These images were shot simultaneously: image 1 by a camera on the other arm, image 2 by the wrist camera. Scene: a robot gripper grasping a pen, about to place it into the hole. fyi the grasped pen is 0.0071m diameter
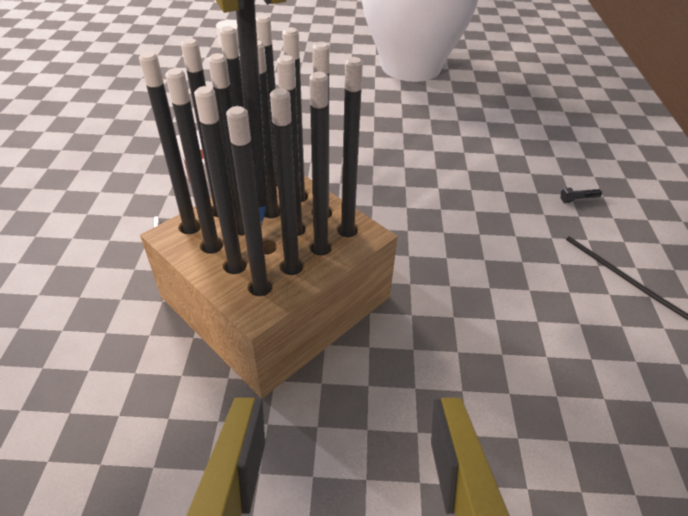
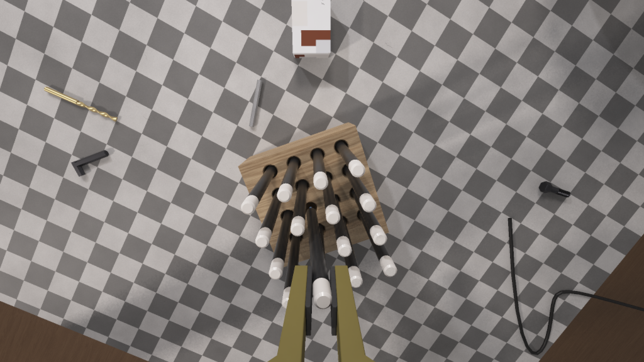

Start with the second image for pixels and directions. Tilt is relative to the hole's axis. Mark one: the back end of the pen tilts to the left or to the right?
right

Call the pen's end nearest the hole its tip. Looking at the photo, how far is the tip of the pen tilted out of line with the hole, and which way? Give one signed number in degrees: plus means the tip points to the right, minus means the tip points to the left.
-2°

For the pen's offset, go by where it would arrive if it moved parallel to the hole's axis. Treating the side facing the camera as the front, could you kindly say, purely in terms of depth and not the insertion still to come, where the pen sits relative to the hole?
In front of it

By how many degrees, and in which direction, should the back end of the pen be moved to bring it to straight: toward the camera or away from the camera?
2°, away from the camera

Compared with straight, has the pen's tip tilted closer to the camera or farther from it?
Farther from the camera.
